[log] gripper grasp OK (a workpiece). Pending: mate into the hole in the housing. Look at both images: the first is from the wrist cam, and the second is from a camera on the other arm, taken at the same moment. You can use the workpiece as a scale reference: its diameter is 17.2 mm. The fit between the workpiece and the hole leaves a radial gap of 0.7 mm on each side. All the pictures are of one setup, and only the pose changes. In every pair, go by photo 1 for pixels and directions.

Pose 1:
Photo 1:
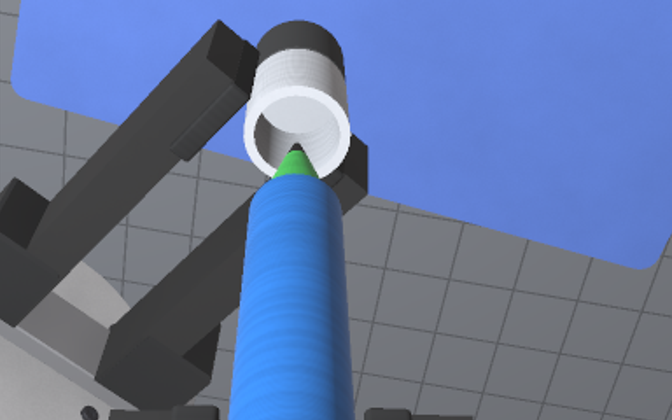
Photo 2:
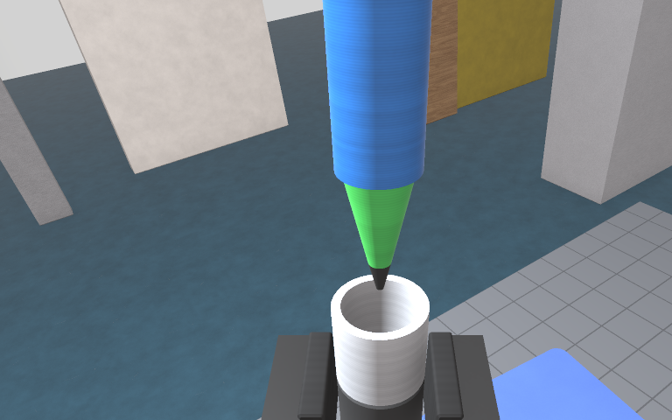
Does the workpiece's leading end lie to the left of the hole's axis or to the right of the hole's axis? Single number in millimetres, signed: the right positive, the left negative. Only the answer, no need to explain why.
0

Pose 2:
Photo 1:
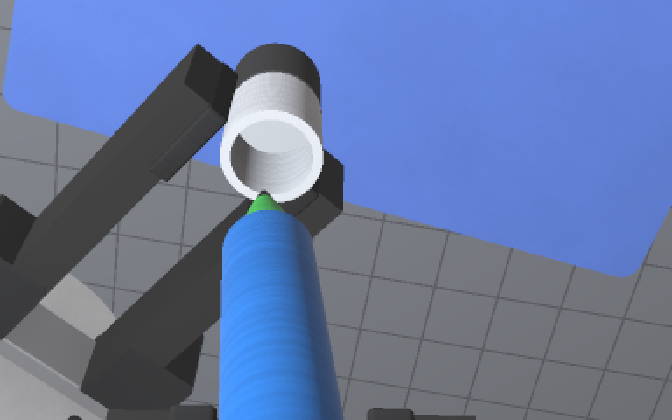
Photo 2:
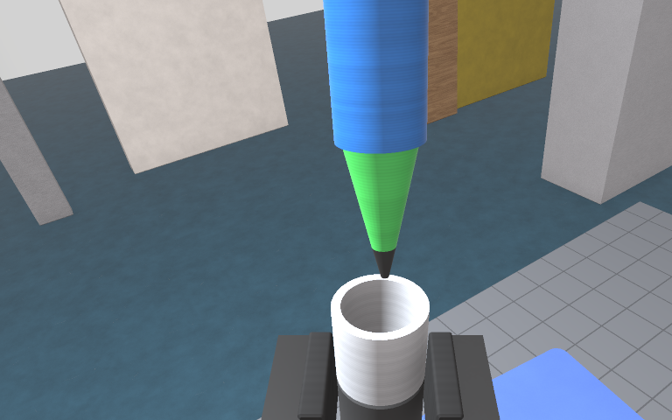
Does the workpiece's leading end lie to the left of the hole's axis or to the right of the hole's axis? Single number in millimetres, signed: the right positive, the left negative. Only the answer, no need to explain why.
-1
